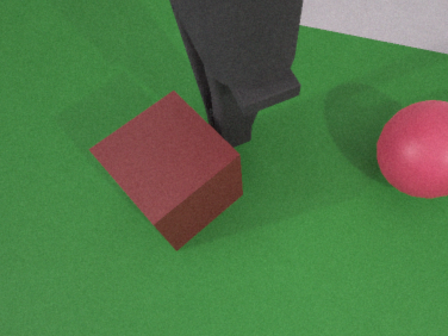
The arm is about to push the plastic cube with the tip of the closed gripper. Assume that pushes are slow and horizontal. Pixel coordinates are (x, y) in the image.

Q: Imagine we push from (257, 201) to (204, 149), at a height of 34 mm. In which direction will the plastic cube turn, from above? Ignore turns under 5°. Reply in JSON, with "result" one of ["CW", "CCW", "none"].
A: {"result": "CCW"}
